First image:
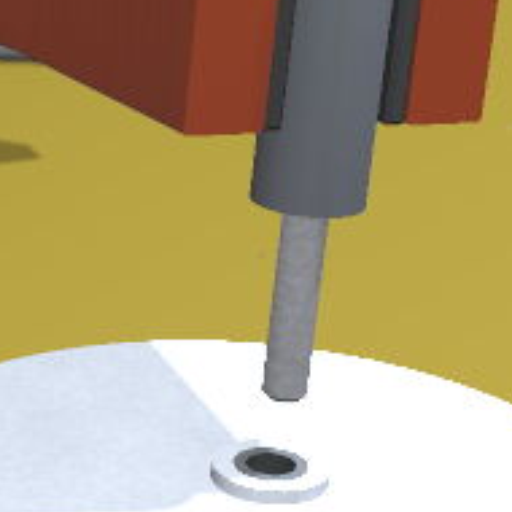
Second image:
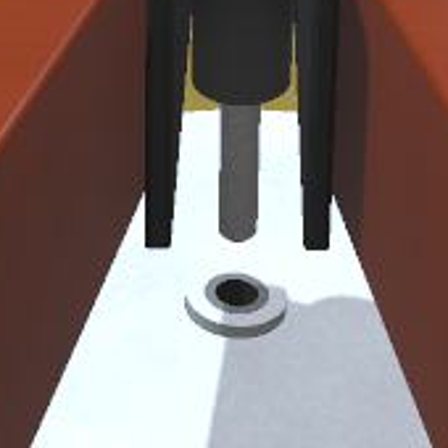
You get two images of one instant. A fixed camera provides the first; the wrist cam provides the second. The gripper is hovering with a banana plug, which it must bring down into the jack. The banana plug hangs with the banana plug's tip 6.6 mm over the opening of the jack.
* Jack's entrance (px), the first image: (270, 464)
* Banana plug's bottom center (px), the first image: (283, 397)
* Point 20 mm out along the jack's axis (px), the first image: (290, 256)
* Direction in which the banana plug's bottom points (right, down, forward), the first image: [-0.05, 0.93, 0.36]
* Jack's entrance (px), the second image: (236, 293)
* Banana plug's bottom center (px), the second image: (237, 233)
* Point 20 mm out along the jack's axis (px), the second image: (254, 116)
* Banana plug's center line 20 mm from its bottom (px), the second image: (241, 59)
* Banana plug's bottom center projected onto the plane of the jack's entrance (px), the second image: (231, 291)
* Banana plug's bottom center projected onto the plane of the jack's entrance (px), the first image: (277, 464)
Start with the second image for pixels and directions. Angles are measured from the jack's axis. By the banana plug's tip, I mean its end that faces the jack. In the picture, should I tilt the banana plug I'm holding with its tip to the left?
Yes
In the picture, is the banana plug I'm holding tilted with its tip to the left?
No
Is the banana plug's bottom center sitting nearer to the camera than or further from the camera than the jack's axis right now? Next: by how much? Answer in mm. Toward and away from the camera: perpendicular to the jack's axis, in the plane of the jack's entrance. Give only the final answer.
Further, 0.2 mm
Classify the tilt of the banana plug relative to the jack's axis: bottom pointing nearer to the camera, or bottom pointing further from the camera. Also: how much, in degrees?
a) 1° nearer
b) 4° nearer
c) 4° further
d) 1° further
c
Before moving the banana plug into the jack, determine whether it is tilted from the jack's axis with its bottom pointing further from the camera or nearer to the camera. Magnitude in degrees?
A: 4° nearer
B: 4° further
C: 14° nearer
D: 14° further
B
